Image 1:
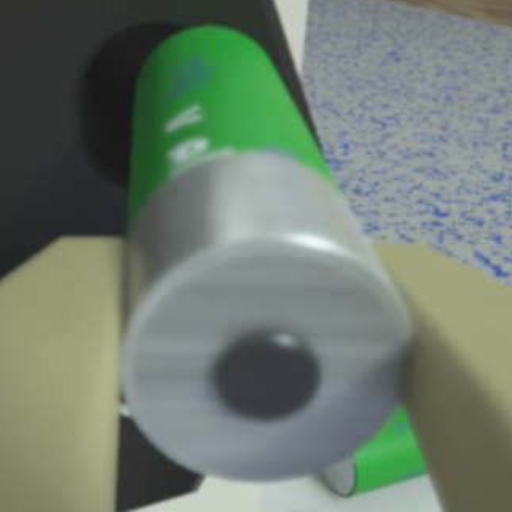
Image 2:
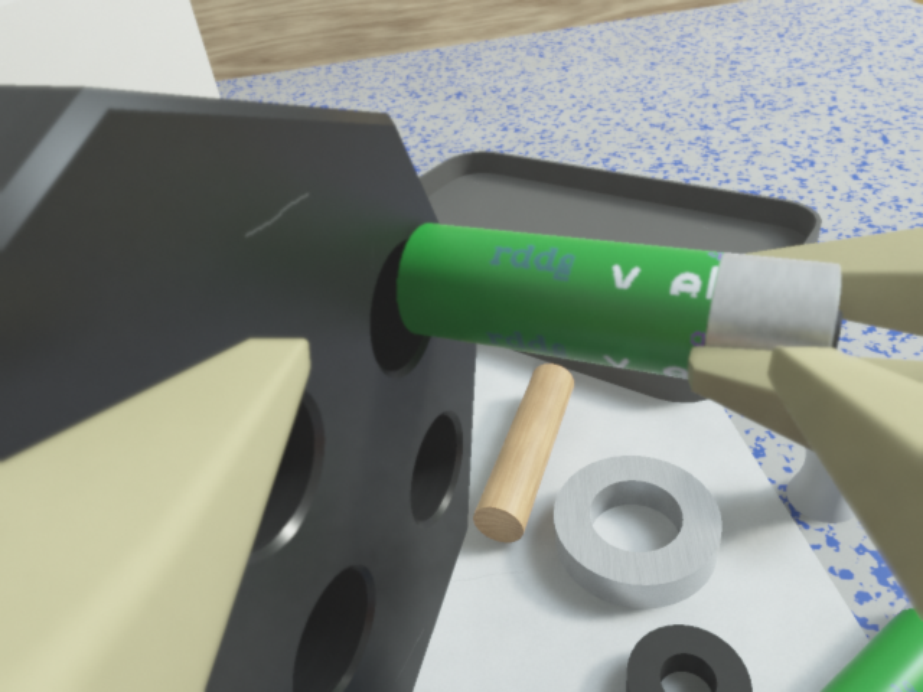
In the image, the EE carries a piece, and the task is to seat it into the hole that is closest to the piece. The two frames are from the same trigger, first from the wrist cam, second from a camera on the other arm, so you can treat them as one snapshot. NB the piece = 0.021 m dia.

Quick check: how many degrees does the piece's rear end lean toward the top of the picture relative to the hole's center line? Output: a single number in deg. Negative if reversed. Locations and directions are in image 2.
0
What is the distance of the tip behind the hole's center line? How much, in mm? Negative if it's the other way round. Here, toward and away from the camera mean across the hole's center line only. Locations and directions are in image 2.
4.5
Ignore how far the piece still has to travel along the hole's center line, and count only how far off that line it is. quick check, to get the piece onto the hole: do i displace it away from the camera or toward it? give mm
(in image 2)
toward the camera, 4.5 mm
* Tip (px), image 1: (206, 98)
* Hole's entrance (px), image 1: (157, 112)
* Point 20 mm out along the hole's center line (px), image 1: (158, 158)
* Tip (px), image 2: (422, 278)
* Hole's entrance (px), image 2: (406, 309)
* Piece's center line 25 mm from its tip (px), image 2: (548, 295)
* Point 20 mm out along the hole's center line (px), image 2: (507, 324)
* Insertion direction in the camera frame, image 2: [-0.91, -0.15, 0.39]
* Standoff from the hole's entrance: 0.2 mm
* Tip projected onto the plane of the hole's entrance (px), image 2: (422, 278)
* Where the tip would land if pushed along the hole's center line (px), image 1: (206, 98)
